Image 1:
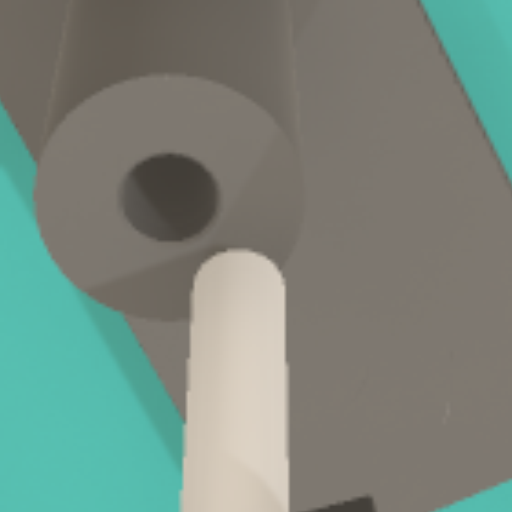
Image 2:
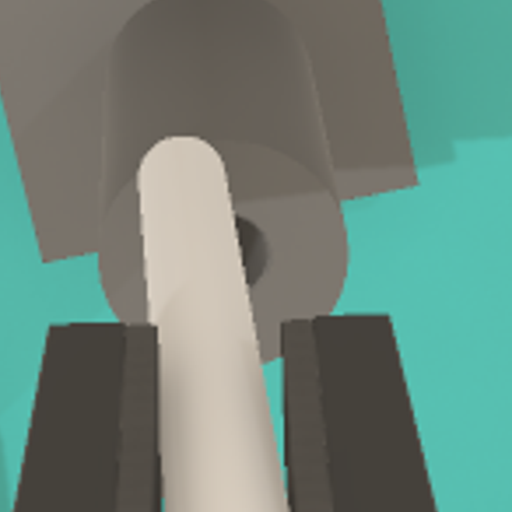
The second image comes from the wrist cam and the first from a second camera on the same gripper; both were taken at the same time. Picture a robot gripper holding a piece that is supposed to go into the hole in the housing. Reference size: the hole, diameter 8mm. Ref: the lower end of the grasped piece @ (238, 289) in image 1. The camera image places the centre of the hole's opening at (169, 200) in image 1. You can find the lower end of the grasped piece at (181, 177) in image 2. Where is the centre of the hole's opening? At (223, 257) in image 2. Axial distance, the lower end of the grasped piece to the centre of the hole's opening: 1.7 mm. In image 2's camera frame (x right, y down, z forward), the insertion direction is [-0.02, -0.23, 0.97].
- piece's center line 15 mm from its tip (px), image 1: (237, 394)
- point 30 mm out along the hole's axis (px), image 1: (158, 391)
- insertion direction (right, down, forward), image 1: [0.02, -0.32, 0.95]
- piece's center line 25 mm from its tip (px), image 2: (198, 304)
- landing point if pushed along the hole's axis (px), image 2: (181, 169)
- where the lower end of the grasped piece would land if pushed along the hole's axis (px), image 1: (238, 280)

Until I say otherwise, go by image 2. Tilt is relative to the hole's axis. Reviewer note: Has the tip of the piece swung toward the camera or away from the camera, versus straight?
The tip has swung 3° away from the camera.

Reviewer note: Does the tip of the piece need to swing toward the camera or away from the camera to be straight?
The tip needs to swing 3° toward the camera.

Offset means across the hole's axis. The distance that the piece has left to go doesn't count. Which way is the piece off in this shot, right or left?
It's off to the left.

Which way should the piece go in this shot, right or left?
It should go right.

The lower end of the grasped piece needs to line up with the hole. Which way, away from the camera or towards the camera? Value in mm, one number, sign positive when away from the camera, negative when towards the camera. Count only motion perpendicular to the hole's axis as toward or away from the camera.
8.7

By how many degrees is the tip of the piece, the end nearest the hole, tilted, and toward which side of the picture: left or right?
2° to the left

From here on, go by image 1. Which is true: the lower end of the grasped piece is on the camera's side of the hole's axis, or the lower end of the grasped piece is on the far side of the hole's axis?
far side

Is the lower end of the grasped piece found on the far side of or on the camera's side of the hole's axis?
far side
